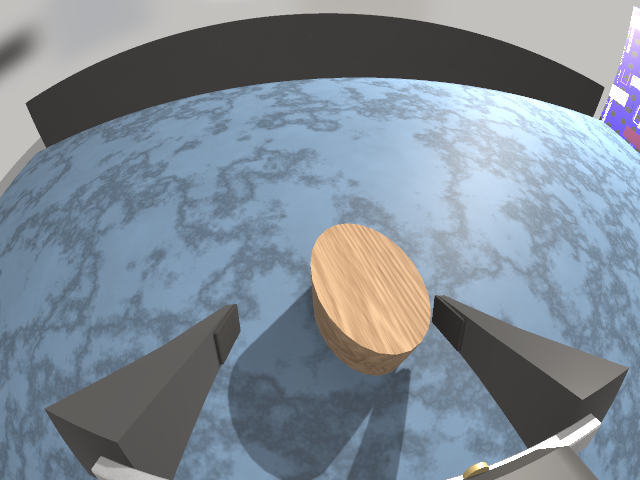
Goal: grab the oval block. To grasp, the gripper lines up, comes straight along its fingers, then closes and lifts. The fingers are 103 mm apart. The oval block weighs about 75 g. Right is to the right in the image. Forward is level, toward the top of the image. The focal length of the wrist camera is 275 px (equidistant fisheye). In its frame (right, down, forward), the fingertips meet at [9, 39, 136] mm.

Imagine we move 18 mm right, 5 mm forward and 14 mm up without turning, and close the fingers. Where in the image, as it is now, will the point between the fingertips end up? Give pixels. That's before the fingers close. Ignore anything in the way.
[376, 293]

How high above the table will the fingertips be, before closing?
35 mm

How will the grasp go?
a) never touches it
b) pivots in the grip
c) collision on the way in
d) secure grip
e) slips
d

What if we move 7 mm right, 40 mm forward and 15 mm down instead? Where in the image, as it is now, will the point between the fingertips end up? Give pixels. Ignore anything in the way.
[345, 268]

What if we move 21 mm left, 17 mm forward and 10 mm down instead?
[299, 297]

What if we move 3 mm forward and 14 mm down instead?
[337, 321]

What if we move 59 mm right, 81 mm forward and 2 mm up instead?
[415, 205]
